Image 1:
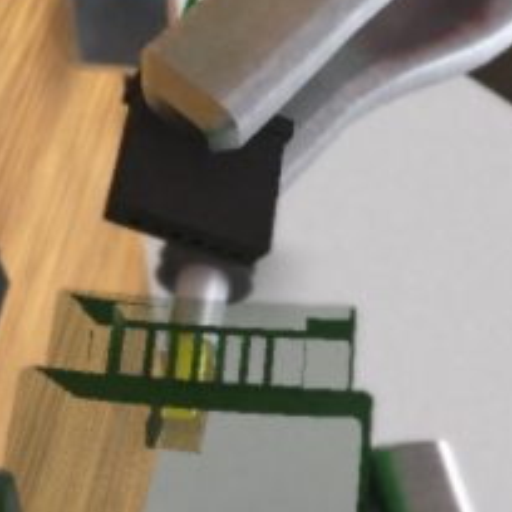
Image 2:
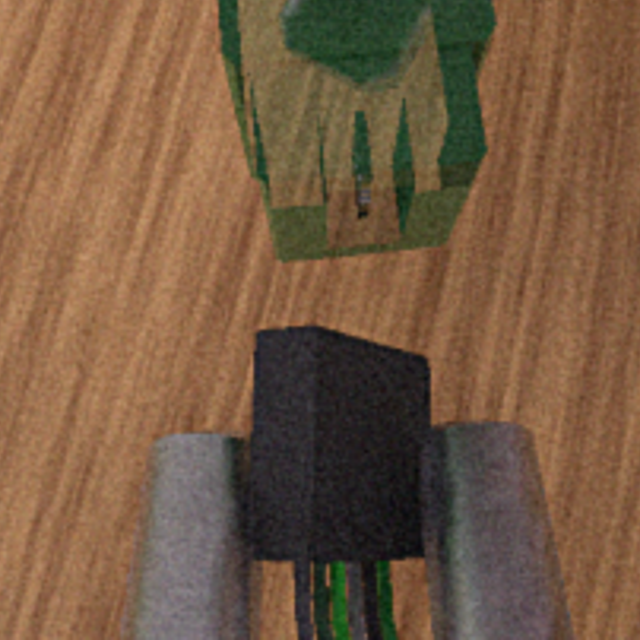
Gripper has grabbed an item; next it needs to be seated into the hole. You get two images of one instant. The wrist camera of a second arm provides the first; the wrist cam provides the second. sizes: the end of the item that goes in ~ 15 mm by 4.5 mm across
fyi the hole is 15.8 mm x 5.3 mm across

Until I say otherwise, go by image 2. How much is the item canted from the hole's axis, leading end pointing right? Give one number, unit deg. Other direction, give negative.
+6.1
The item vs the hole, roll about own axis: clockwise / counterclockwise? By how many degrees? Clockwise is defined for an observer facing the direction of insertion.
Counterclockwise, 31.4°
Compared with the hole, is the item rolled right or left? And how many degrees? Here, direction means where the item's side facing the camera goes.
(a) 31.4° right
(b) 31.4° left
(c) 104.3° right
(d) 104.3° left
b
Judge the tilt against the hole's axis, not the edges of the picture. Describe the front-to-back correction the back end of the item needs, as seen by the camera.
Leaning away from the camera
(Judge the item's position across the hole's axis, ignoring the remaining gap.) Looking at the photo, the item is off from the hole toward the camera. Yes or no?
No
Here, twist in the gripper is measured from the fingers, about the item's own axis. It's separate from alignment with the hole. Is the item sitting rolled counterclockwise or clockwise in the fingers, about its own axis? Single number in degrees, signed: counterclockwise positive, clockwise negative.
+30.9
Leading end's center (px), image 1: (186, 239)
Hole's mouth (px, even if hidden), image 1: (212, 318)
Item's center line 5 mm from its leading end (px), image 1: (195, 191)
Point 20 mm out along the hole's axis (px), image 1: (232, 110)
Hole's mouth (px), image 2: (368, 219)
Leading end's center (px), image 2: (348, 344)
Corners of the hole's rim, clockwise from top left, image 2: (327, 193), (416, 184), (401, 241), (328, 248)
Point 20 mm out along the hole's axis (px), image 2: (401, 519)
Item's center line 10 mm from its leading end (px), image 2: (346, 489)
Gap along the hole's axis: 7.8 mm
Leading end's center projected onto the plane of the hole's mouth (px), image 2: (336, 234)
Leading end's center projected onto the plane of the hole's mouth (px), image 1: (176, 321)
